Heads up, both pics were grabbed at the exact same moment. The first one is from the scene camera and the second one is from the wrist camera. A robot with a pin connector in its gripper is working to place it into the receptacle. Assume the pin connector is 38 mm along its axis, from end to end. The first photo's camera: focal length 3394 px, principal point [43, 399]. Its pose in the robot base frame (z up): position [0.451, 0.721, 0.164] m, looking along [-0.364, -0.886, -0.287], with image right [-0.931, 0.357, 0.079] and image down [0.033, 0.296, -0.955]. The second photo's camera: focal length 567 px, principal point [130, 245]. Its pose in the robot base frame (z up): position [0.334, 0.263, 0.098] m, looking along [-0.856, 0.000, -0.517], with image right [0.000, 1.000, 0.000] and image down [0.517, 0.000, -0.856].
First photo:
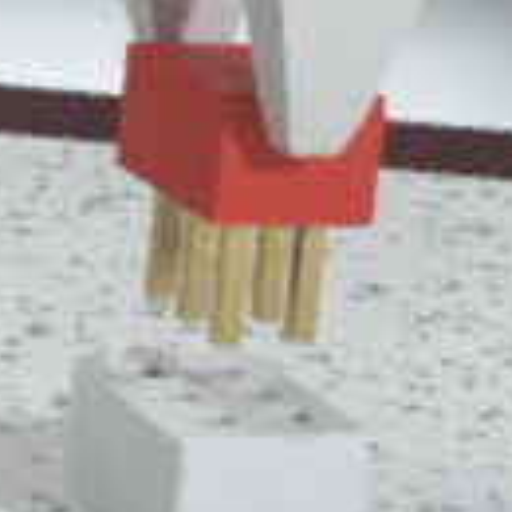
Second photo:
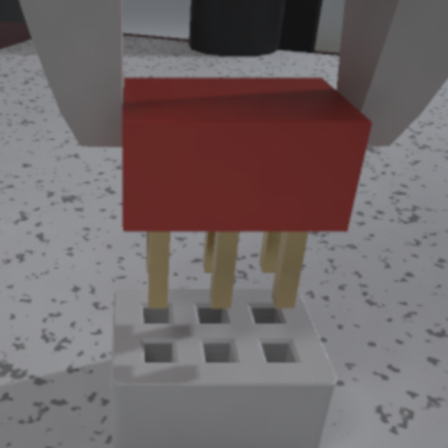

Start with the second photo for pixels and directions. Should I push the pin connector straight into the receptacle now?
Yes. It's lined up and straight, so push it straight in.

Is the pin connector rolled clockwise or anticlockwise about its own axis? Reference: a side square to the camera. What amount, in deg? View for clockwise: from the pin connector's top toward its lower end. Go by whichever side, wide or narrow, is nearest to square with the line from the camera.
anticlockwise, 10.5 deg

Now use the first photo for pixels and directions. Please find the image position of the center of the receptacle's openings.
[217, 393]

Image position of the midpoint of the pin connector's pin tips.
[227, 319]

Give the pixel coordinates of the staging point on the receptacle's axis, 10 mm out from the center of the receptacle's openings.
[223, 328]

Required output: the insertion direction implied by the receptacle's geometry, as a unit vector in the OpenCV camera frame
[-0.08, 0.95, 0.29]

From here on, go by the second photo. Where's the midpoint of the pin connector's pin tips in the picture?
[215, 284]

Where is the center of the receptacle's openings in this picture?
[215, 330]

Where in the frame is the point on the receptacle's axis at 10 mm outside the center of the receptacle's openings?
[218, 291]

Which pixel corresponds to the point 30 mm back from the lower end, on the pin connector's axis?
[229, 142]

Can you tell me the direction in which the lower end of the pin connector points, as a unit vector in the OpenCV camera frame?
[0.00, 0.86, 0.51]

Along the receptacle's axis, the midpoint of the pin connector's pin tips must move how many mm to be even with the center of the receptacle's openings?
11 mm

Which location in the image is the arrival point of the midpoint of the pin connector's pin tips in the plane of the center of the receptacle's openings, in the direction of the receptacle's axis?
[211, 328]

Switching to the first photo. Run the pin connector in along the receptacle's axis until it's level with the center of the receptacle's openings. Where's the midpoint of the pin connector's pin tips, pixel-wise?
[220, 391]
